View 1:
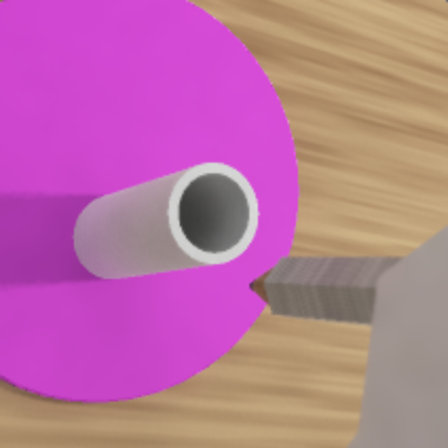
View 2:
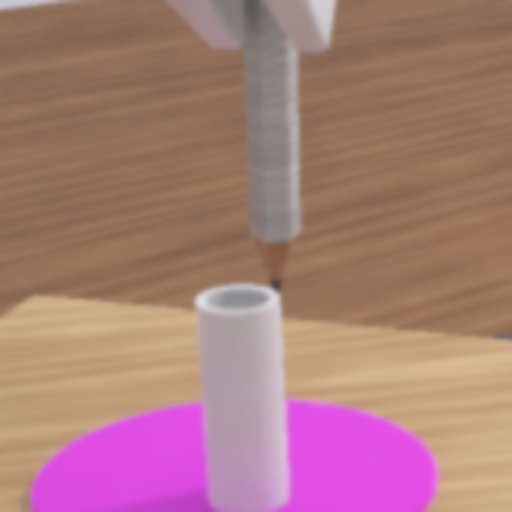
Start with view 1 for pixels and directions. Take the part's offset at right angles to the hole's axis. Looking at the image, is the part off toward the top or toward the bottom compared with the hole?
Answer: It's off toward the bottom of the image.

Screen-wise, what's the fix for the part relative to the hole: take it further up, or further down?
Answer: Take it further up on the screen.

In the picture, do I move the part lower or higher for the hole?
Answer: Move it higher in the picture.

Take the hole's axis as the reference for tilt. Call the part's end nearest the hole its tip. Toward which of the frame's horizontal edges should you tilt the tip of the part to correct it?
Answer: Toward the bottom edge

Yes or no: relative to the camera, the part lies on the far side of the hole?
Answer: Yes

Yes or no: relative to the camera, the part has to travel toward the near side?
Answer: Yes
